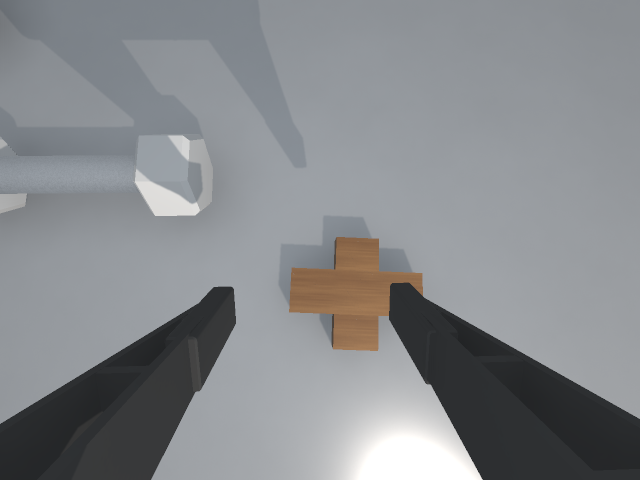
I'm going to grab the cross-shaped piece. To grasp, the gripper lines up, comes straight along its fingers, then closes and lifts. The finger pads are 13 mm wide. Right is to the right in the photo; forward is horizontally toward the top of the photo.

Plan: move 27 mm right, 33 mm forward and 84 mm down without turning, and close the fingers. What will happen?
It's held firmly, and lifts cleanly.

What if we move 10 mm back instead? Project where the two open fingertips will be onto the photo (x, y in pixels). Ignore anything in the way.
[234, 331] and [390, 327]

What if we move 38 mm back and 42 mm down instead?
[252, 376] and [371, 373]

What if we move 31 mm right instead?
[314, 305] and [466, 302]

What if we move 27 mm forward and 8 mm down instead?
[242, 240] and [382, 238]

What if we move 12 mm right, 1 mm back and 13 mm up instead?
[260, 310] and [431, 306]

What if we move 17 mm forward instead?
[237, 261] and [387, 258]

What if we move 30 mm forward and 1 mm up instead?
[237, 231] and [386, 228]

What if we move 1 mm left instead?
[231, 305] and [385, 302]
